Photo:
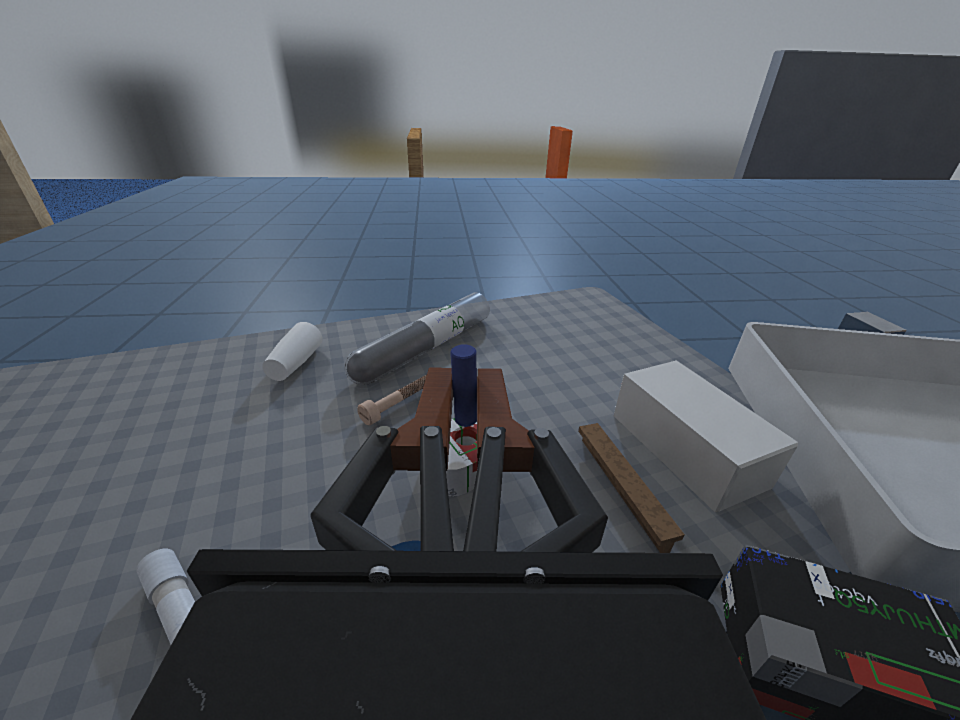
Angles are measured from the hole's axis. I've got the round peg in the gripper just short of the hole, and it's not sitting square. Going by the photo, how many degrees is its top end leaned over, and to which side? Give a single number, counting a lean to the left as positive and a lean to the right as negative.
2°

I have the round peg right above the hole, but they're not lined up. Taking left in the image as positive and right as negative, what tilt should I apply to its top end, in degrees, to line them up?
-2°

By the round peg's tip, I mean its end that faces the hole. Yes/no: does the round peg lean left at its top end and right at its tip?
yes
